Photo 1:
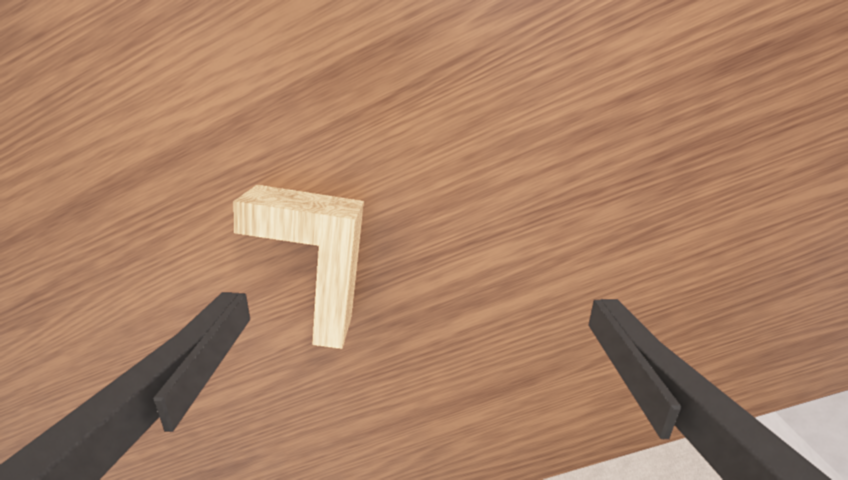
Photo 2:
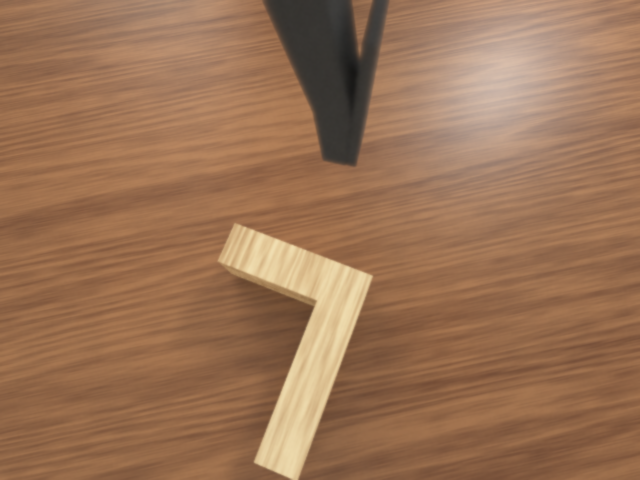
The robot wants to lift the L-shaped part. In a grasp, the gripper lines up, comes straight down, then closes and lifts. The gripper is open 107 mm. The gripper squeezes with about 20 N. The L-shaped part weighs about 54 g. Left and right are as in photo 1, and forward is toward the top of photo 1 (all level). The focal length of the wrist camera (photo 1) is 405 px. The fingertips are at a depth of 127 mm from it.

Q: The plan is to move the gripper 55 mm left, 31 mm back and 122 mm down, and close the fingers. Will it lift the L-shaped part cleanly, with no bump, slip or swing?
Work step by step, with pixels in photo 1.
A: Open fingertips: [247, 241] and [419, 245]
Their height above the table: 16 mm
Way in: clear.
The fingers overlap it by 18 mm from their tips.
Width at the pads: 19 mm
Once gripped, the pads press on it about 5° from head-on.
Weight: about 54 g
Center of mass: [320, 253], 14 mm horizontally from the middle of where it's gripped
The pads can hold that.
Answer: Yes.

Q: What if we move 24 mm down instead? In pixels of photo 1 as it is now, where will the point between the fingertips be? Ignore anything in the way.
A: [420, 273]

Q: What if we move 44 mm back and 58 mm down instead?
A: [421, 320]

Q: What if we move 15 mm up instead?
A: [419, 339]

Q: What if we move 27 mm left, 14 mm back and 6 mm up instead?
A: [333, 357]
